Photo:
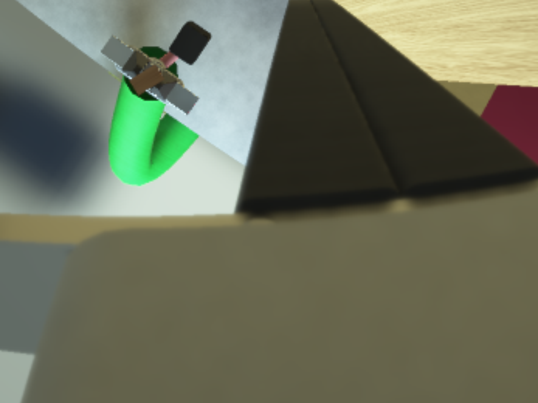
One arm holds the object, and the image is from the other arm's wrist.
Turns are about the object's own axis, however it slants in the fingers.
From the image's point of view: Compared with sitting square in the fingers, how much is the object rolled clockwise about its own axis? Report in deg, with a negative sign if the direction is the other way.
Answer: 22.8
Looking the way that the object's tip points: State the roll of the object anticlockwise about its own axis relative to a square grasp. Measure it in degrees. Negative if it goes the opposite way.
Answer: 22.8
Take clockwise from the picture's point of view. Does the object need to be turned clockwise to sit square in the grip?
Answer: no
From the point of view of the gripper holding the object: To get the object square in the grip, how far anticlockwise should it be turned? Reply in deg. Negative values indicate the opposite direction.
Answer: -22.8
